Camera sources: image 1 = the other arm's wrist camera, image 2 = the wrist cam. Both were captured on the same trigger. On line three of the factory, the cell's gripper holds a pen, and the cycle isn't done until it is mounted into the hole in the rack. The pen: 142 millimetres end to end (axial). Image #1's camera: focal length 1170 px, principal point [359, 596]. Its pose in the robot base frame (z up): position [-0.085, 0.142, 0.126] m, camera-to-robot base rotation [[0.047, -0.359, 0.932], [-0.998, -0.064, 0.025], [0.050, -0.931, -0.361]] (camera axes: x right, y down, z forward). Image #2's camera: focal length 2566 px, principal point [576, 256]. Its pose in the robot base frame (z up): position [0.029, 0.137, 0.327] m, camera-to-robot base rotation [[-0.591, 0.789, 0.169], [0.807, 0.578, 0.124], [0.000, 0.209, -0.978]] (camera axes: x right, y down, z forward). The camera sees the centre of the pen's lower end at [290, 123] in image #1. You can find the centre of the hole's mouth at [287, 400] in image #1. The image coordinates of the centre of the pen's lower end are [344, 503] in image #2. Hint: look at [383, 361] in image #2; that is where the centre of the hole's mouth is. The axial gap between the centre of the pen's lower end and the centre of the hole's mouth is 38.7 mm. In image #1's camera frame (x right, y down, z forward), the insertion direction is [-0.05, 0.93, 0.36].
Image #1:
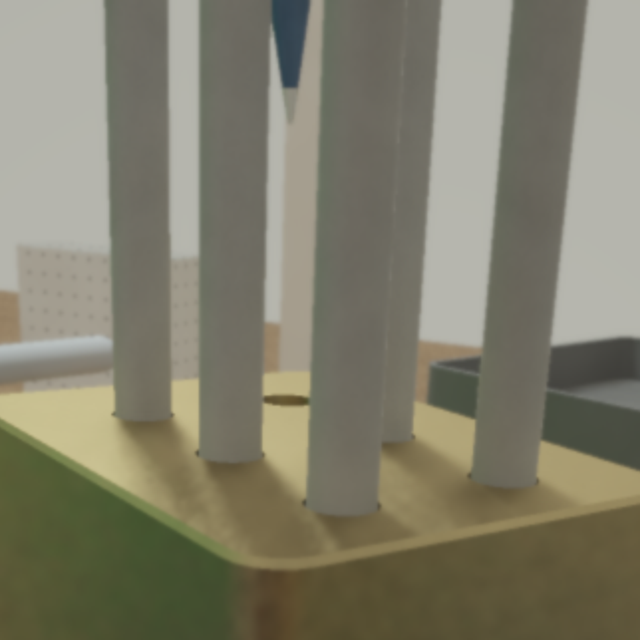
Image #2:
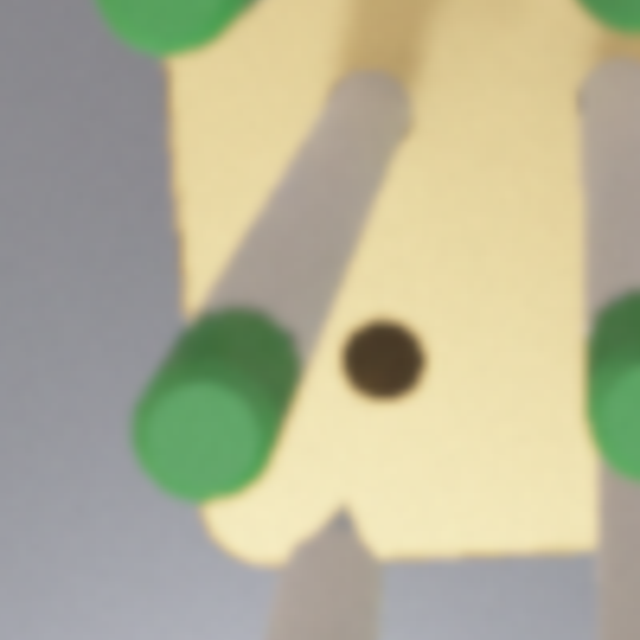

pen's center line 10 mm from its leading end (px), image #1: [289, 45]
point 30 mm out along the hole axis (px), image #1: [293, 190]
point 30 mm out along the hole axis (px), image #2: [357, 449]
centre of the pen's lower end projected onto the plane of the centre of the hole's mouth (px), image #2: [380, 381]
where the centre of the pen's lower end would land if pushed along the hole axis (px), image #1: [282, 397]

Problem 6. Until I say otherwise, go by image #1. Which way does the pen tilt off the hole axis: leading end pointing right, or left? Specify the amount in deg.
right, 2°

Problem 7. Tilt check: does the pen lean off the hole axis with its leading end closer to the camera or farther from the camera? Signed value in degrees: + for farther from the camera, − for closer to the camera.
1

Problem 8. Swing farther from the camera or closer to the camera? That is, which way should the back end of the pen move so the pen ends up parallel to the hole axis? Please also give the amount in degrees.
farther, 1°

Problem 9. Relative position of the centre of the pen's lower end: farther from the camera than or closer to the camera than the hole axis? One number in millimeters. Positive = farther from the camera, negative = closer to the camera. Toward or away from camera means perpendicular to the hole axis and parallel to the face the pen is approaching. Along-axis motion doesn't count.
1.9
